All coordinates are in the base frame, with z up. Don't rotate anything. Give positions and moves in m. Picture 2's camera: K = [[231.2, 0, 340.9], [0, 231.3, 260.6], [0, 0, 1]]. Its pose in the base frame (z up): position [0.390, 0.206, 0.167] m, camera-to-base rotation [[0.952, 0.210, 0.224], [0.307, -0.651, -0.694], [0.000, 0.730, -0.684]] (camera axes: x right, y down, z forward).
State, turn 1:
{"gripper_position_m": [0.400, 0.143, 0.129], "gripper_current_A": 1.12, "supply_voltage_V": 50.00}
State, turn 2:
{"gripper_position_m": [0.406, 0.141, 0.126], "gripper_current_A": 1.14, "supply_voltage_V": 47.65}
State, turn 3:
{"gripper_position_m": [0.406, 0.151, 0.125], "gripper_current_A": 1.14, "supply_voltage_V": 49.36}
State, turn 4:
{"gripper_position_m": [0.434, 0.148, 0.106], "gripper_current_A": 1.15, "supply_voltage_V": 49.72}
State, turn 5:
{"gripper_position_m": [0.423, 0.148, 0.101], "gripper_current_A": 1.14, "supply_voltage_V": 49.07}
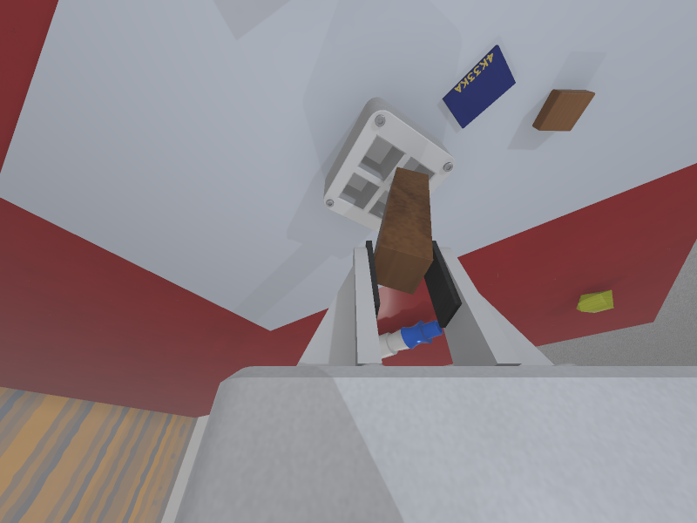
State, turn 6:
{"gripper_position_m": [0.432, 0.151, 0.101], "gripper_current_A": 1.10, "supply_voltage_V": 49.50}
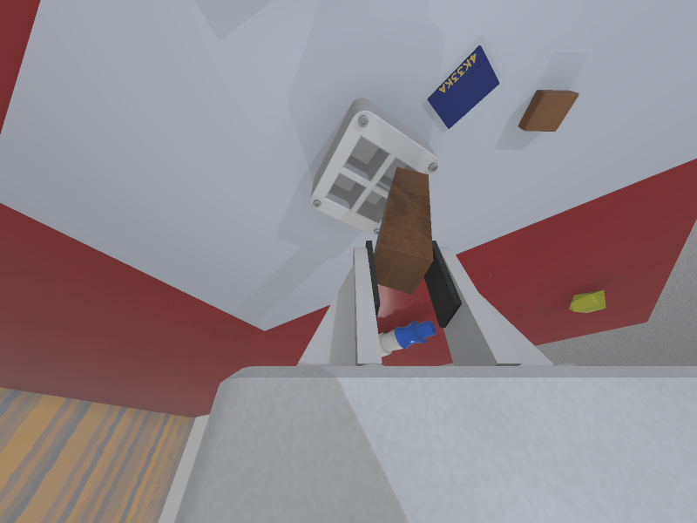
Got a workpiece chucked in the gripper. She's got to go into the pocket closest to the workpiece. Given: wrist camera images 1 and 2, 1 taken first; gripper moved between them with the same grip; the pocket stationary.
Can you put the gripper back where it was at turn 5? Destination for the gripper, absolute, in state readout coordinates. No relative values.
[0.423, 0.148, 0.101]
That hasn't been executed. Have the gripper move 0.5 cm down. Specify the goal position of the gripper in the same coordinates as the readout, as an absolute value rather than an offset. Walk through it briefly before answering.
Now at [0.432, 0.151, 0.101]
Move by [0.000, 0.000, -0.005]
x: 0.432 + 0.000 = 0.432
y: 0.151 + 0.000 = 0.151
z: 0.101 - 0.005 = 0.096
Final answer: [0.432, 0.151, 0.096]
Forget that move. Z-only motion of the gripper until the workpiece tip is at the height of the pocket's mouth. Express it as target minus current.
[0.000, 0.000, -0.006]
